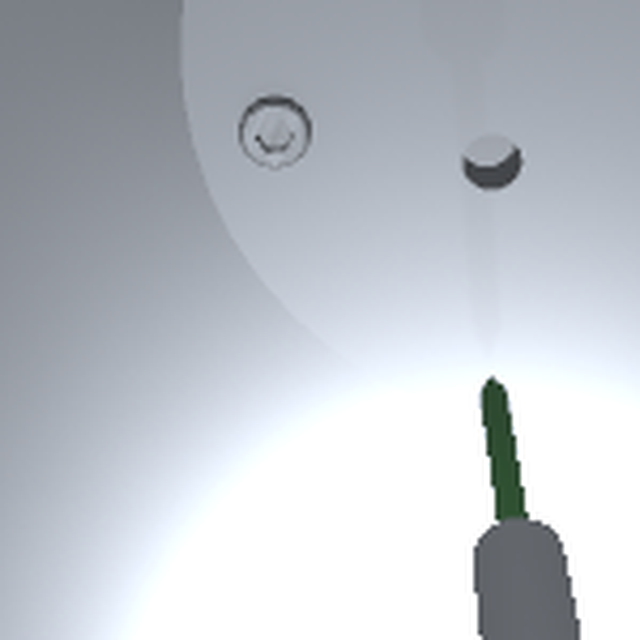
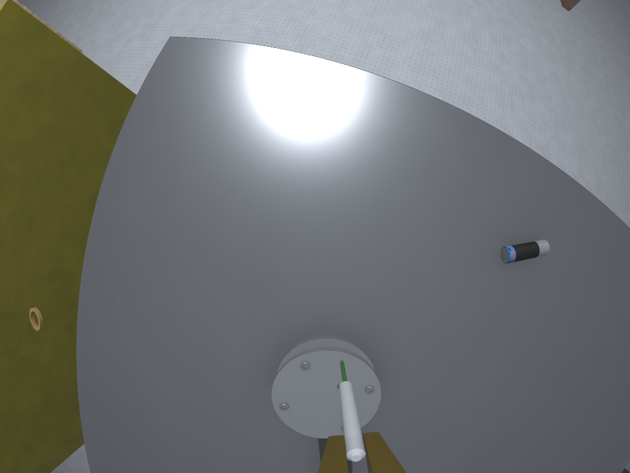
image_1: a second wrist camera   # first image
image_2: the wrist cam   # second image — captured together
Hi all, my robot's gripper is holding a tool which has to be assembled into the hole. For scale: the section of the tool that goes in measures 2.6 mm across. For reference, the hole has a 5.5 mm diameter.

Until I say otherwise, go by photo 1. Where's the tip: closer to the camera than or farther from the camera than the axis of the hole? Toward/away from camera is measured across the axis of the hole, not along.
Farther
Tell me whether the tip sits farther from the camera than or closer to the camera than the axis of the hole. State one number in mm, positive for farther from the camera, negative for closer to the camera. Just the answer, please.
21.0
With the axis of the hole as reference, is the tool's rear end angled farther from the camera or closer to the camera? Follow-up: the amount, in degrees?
0°
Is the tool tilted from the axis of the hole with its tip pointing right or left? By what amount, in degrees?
0°
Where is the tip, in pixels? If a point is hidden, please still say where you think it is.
[490, 378]
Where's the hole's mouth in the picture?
[492, 162]
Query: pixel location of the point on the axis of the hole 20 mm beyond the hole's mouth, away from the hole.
[507, 235]
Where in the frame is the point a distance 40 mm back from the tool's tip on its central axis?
[523, 589]
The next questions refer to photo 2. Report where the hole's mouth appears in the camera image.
[341, 386]
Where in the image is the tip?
[341, 360]
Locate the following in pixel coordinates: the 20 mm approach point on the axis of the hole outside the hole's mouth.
[342, 402]
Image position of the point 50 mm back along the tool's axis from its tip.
[347, 401]
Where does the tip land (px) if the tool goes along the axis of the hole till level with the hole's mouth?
[341, 359]
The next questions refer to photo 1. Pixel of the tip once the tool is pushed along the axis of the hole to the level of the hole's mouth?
[489, 371]
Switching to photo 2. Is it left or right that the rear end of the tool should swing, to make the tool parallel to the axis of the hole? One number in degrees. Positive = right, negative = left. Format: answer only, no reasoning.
0
